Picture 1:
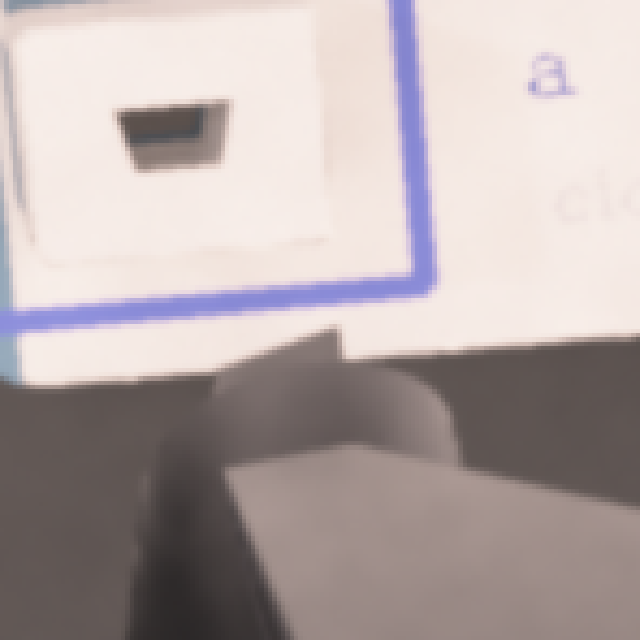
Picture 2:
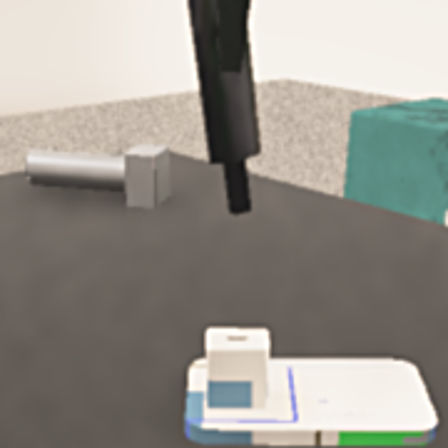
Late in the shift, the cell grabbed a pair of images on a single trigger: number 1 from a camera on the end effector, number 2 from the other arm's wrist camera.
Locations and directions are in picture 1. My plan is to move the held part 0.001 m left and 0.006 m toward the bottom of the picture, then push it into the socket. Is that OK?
No. That move goes the wrong way. Swing the held part's rear end 8 deg right and 4 deg toward the top of the picture, pivoting on its tip. Turn it 18 deg clockwise, as seen from its rear end. Move the held part 0.001 m left and 0.006 m toward the top of the picture. Then slide it straight in.

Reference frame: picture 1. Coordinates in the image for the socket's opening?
(175, 137)

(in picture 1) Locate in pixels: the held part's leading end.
(290, 375)

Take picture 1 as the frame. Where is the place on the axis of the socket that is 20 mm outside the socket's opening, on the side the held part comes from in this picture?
(220, 197)

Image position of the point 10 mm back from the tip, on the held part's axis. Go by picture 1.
(293, 442)

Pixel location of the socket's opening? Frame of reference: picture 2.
(237, 338)

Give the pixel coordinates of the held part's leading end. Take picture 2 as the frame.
(241, 211)

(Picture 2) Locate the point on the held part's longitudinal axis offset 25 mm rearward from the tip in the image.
(229, 105)

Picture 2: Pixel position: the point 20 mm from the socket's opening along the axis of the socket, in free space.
(238, 269)

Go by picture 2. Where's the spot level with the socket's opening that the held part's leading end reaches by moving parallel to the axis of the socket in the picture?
(239, 345)

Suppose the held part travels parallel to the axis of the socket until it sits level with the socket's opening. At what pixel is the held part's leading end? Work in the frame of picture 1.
(194, 227)

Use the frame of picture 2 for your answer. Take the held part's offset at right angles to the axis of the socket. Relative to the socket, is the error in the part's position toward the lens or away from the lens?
Toward the lens

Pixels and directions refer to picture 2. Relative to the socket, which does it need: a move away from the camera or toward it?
away
